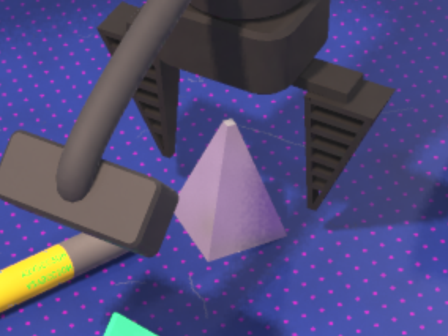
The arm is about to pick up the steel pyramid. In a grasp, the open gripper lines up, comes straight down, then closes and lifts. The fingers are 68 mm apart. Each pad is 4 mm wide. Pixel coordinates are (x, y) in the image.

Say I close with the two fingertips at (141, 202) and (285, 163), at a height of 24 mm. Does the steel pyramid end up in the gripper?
Yes
